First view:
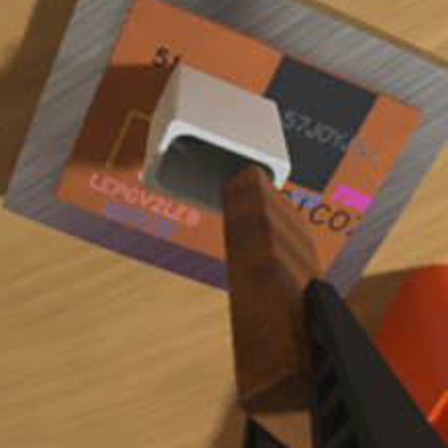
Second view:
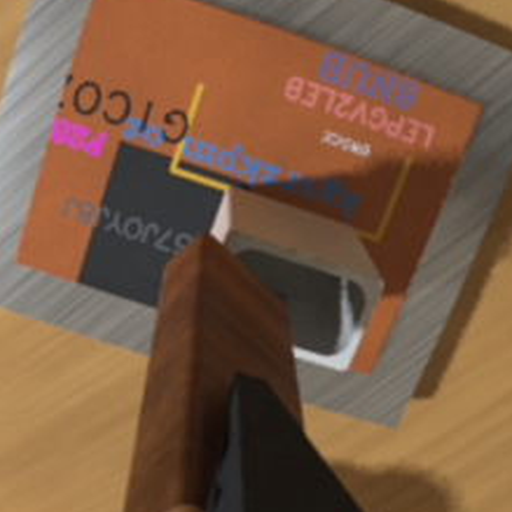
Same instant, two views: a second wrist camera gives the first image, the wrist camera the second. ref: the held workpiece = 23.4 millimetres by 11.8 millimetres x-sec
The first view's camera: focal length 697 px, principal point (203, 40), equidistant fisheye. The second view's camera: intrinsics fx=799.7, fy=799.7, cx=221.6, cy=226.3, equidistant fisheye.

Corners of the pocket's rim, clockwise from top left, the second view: (236, 242), (373, 287), (341, 361), (207, 320)
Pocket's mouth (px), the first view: (215, 176)
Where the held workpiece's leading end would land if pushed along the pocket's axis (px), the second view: (226, 280)
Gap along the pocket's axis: 5 mm
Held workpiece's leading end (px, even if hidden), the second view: (227, 288)
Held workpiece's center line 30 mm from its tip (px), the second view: (226, 371)
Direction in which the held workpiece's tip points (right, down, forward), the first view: [-0.01, -0.24, 0.97]
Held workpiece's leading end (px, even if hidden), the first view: (264, 207)
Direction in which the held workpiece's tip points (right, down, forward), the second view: [0.01, -0.36, 0.93]
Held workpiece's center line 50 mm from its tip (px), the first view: (288, 329)
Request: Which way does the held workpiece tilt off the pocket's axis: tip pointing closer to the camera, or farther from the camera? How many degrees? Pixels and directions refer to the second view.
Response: Closer, 5 degrees
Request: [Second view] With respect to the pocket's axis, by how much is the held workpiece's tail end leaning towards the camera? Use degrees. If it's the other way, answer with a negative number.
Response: -5
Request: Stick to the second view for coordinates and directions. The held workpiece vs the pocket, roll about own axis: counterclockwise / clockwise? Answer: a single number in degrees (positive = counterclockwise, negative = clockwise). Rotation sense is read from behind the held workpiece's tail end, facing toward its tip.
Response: -27
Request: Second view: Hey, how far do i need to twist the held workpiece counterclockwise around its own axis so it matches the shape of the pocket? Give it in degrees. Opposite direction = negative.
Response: 27
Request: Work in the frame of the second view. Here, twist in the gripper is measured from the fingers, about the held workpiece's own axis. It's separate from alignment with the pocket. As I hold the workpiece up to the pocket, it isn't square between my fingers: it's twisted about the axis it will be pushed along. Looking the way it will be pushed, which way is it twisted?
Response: Clockwise
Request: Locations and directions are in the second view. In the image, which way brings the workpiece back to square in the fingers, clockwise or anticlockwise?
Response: anticlockwise
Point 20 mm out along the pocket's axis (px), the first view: (216, 220)
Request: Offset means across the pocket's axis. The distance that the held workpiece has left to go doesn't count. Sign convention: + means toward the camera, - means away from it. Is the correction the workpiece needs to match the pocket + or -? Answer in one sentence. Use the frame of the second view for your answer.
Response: The correction is -.
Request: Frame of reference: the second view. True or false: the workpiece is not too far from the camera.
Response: True
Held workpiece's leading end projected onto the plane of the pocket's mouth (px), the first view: (262, 196)
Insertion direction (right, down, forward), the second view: [0.00, -0.27, 0.96]
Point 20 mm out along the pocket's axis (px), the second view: (300, 346)
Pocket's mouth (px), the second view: (290, 304)
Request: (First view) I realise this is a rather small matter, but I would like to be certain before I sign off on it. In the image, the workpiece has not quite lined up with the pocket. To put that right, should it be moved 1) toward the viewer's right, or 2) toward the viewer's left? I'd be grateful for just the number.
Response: 2
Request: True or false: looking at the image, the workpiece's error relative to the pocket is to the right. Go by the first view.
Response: True
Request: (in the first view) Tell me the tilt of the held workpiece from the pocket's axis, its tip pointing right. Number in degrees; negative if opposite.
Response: -1
